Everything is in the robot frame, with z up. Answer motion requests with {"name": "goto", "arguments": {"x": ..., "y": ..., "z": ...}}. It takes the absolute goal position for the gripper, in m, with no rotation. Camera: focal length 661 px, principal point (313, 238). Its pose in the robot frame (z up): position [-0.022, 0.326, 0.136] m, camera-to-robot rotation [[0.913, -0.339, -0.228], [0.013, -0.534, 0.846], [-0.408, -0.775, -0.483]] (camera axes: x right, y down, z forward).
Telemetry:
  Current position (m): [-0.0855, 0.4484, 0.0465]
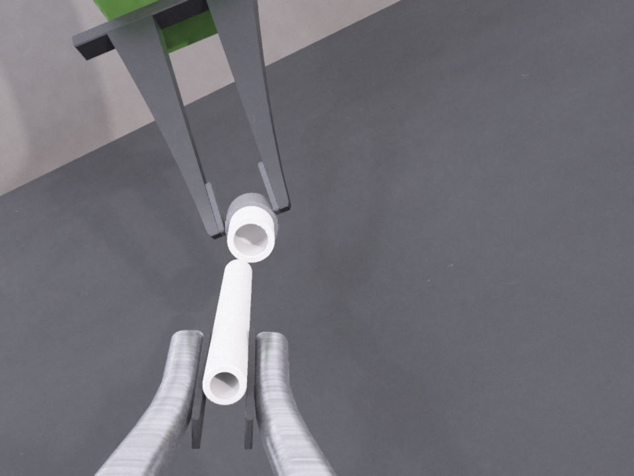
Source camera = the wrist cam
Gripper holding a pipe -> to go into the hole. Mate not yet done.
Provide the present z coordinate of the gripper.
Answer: 0.0465
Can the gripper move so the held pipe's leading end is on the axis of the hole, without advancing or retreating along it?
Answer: {"name": "goto", "arguments": {"x": -0.0774, "y": 0.4511, "z": 0.0538}}
